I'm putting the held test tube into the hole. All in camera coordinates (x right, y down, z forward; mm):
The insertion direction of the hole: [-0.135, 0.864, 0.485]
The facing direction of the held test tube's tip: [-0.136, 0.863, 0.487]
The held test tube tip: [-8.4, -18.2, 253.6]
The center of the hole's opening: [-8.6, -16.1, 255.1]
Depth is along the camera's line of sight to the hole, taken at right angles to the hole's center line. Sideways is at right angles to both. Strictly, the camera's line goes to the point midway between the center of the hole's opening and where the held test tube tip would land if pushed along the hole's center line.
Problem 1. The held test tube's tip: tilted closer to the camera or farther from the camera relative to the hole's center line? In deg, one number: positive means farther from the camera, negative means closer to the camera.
0.1

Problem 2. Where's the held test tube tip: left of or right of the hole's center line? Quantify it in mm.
0 mm

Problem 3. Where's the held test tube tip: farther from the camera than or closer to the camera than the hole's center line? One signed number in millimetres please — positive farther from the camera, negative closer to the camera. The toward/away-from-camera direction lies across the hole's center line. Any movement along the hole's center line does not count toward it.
0
